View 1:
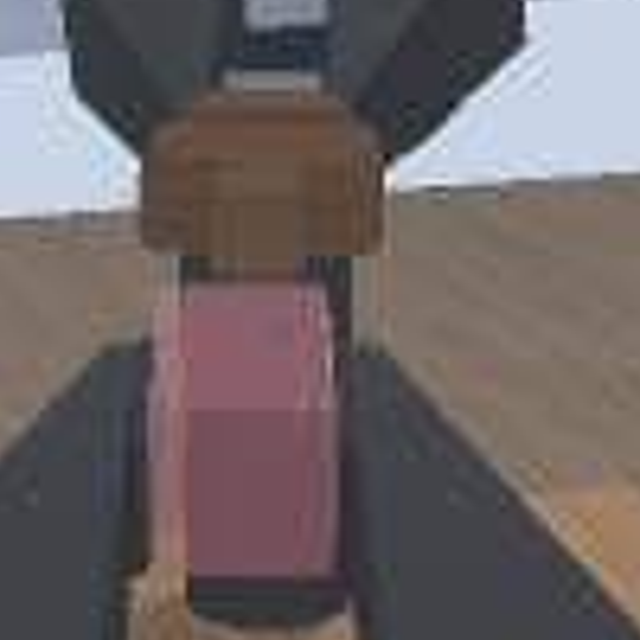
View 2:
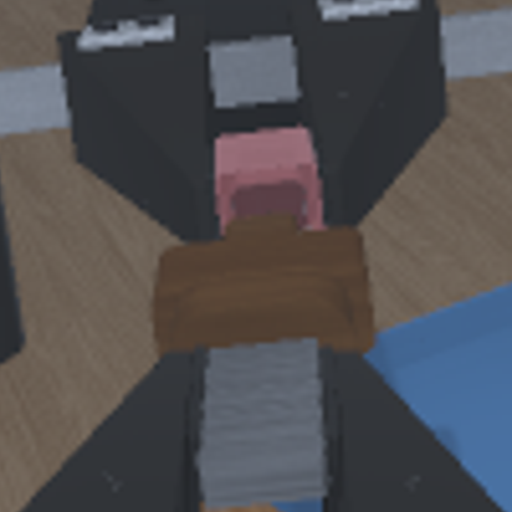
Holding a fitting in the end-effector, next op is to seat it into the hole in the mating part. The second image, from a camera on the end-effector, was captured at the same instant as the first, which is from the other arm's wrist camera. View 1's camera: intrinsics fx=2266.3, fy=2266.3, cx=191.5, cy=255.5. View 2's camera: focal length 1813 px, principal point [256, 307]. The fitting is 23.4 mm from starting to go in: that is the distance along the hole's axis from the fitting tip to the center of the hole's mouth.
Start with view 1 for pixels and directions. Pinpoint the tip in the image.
[257, 233]
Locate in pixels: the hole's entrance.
[242, 361]
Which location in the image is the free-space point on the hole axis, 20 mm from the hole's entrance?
[243, 274]
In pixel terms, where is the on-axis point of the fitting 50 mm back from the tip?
[271, 110]
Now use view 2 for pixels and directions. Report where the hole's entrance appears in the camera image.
[271, 219]
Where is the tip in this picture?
[264, 248]
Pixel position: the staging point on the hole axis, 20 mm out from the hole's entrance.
[276, 260]
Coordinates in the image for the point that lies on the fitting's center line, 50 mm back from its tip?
[263, 430]
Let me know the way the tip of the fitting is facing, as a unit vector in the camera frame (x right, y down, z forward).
[0.01, -0.37, 0.93]
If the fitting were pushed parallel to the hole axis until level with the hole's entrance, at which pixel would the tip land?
[259, 201]
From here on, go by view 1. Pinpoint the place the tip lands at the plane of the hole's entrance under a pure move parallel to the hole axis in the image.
[258, 332]
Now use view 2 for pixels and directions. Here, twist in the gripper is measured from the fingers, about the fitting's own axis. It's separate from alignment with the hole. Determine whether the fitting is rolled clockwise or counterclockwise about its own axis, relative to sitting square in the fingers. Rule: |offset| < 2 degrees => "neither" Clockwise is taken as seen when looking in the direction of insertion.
Counterclockwise
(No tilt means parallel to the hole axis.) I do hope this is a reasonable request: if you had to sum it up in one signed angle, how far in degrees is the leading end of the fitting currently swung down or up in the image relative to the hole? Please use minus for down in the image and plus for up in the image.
+4°
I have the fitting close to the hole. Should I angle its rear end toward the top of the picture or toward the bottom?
Top
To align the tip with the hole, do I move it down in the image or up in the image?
Down
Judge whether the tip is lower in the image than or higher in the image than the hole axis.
Higher
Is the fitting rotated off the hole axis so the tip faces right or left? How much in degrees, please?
Right, 2 degrees
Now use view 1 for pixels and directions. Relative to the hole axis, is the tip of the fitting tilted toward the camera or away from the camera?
Toward
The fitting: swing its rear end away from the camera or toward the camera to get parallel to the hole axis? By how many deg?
Toward, 4 degrees
